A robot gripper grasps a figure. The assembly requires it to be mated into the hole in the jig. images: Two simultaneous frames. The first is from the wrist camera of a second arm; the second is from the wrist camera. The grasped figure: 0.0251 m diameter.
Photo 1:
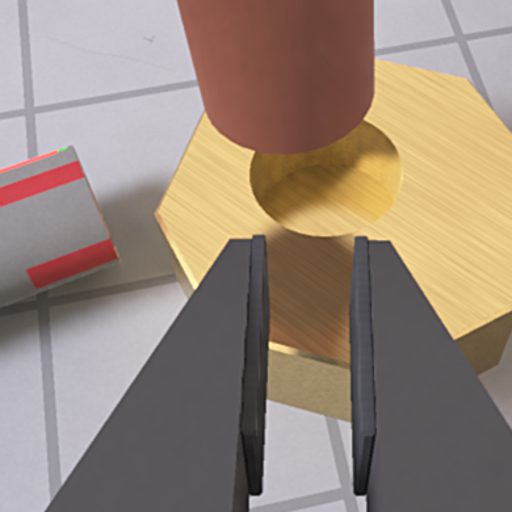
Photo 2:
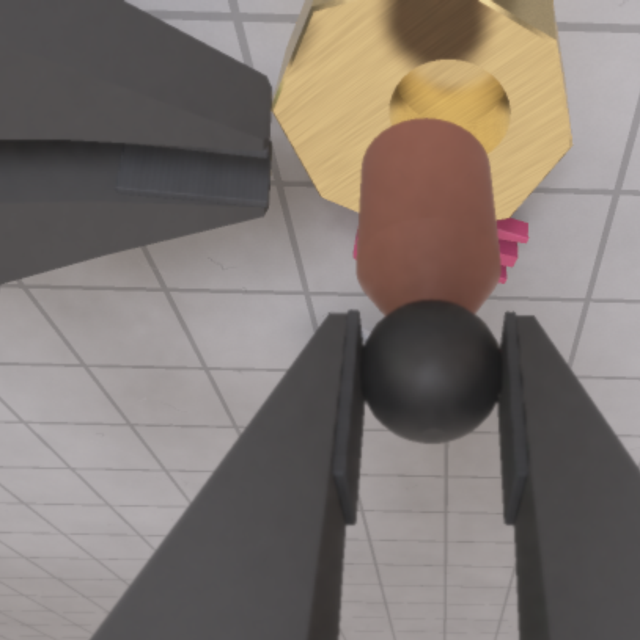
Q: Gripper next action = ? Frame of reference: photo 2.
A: Tilt the figure's back end 3° left, pivoting on its leading end. Shift the figure 4.4 mm right and 5.7 mm away from the camera. Then slide it straight in.

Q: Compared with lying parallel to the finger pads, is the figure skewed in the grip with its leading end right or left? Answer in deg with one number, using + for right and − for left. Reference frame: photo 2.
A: -2
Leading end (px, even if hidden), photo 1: [289, 91]
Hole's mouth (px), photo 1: [326, 171]
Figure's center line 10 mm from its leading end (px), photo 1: [281, 36]
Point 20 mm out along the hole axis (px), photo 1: [323, 91]
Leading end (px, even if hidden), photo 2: [426, 172]
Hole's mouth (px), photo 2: [449, 116]
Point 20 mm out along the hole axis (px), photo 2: [447, 176]
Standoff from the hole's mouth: 25.9 mm
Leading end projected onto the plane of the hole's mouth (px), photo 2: [431, 92]
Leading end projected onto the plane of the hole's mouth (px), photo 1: [298, 196]
